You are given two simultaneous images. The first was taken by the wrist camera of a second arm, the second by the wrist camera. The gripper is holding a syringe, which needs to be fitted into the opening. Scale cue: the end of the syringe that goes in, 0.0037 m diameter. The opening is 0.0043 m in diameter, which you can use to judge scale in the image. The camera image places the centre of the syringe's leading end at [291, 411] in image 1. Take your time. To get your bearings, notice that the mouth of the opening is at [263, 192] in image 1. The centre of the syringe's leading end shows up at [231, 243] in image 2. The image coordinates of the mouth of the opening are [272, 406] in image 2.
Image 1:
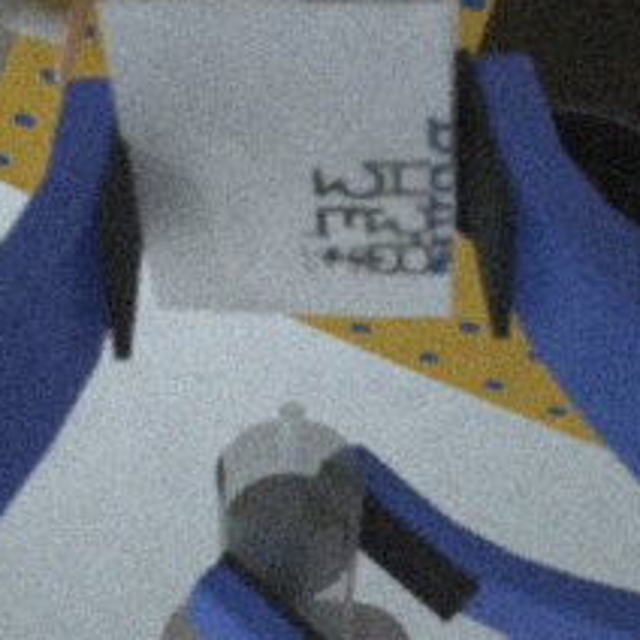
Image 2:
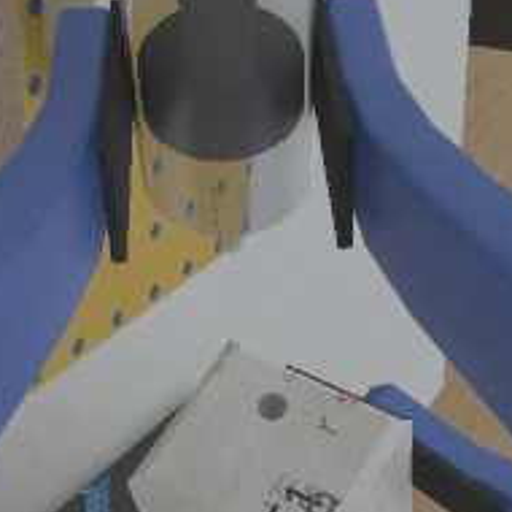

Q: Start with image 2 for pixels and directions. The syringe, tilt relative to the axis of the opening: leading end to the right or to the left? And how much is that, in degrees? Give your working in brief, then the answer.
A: Leading end at [231, 243]
30 mm back along its center line: [221, 66]
If it were straight, that would be at [200, 79]
The difference has a component of 22.8 px to the right
At about 9.94 px/mm, that's 22.8 / 9.94 = 2.3 mm
Its rear end leans asin(2.3 / 30) = 4° that way, so its leading end points to the left
Answer: left, 4°
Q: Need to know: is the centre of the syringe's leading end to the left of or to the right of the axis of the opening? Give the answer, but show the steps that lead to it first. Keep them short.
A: Leading end at [231, 243], opening at [272, 406]
Gap along the axis ≈ 40.5 mm
Pushed straight in, it lands at [262, 399]
Its miss has a component of 8.2 px to the left
Scale that way ≈ 7.23 px/mm
Offset = 8.2 / 7.23 = 1.1 mm
Answer: left
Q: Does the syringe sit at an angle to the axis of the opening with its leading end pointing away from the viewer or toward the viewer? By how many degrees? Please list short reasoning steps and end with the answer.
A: If it were straight, the syringe would be seen about 34° from end-on
It's seen about 37° from end-on
Its rear end leans 37 - 34 = 3° away from the viewer, so its leading end points toward the viewer
Answer: toward, 3°
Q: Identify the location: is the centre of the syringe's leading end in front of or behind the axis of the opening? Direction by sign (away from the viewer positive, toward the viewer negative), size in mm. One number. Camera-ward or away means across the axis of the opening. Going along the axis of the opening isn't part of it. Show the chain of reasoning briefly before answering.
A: Image 2: leading end at [231, 243], opening at [272, 406]
Image 1: leading end at [291, 411], opening at [263, 192]
Let g be the gap along the axis, d the offset away from image 2's camera, and s the offset to the right in image 2
s ≈ -1.1 mm
In image 2 it looks 19.7 mm out along the axis: 0.46 g + 0.89 d + 0.01 s = 19.7
In image 1 it looks 27.0 mm out along the axis: 0.7 g - 0.56 d + 0.44 s = 27.0
Solving: g = 40.3 mm, d = 1.3 mm
Answer: 1.3
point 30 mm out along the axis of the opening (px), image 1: [285, 371]
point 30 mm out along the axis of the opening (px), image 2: [251, 297]
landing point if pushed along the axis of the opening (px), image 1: [262, 179]
